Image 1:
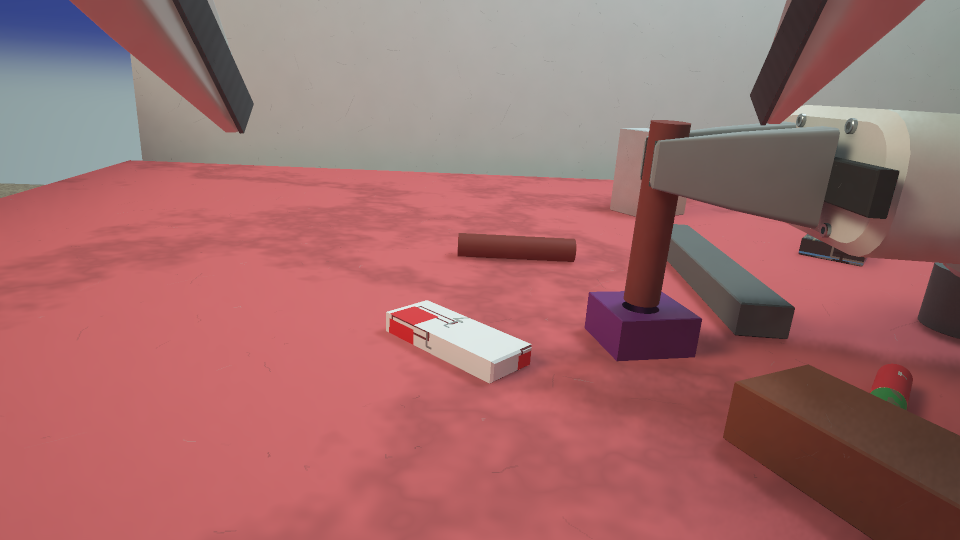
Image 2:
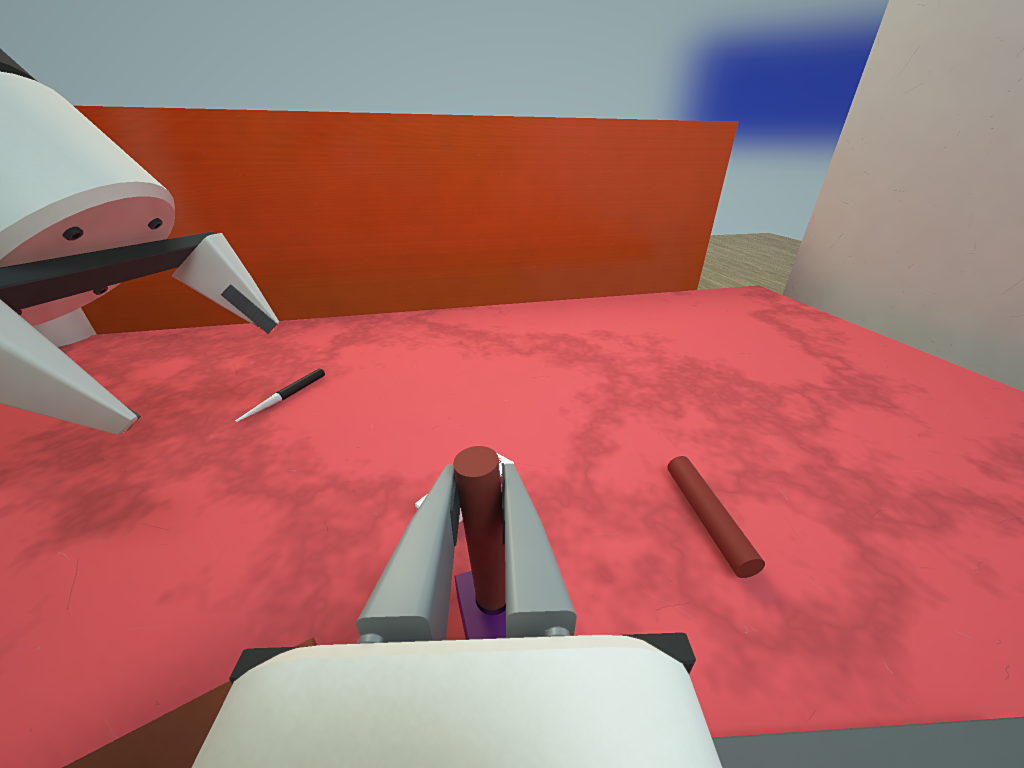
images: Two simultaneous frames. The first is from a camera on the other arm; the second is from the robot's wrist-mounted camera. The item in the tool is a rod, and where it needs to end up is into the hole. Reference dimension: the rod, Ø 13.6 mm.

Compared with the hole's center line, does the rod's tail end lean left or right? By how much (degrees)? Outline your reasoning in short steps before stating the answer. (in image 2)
Tip at x=493, y=592
50 mm back along its center line: x=481, y=501
If it were straight, that would be at x=489, y=501
The difference has a component of 8.2 px left
At about 3.12 px/mm, that's 8.2 / 3.12 = 2.6 mm
Its tail end leans asin(2.6 / 50) = 3° that way, so its tip points right
Answer: left, 3°

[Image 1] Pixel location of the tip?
x=641, y=300

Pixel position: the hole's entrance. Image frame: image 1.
x=640, y=307

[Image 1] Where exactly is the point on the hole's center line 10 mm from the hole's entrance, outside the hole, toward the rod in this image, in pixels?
x=644, y=282

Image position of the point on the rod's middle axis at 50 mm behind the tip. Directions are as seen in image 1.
x=662, y=172

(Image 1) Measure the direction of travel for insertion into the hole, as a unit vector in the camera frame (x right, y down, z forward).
[-0.06, 0.95, 0.30]

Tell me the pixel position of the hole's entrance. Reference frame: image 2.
x=493, y=596

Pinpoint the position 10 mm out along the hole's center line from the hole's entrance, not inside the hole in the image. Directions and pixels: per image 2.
x=492, y=581

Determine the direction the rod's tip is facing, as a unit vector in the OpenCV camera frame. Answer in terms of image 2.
[0.04, 0.86, 0.52]

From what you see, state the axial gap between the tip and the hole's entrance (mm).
2.8 mm

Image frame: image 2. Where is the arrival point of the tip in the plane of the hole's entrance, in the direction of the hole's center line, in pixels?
x=493, y=596

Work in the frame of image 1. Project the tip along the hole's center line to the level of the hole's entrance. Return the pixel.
x=640, y=307

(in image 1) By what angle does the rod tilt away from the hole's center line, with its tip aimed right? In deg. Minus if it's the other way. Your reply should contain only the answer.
-1
